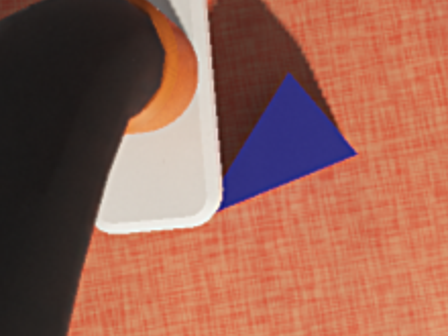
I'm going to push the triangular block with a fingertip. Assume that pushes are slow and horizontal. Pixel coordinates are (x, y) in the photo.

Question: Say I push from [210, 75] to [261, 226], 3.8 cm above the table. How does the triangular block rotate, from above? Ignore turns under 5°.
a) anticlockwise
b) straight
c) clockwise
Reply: a
